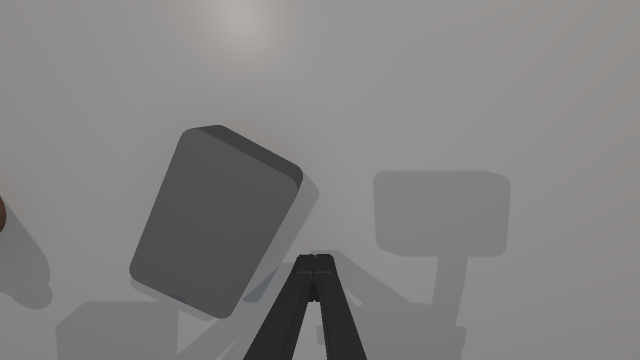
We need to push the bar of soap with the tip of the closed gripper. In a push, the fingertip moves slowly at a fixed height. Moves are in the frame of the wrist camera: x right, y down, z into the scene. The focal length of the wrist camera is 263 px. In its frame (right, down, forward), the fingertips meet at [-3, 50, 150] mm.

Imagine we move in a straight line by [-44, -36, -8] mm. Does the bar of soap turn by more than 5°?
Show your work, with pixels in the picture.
The push goes from [315, 267] to [234, 205].
In the picture, it goes mostly left.
The center of mass is at [219, 222].
The push's line passes above the center of mass.
Pushing left, above the center of mass, turns it counterclockwise.
Answer: Yes.
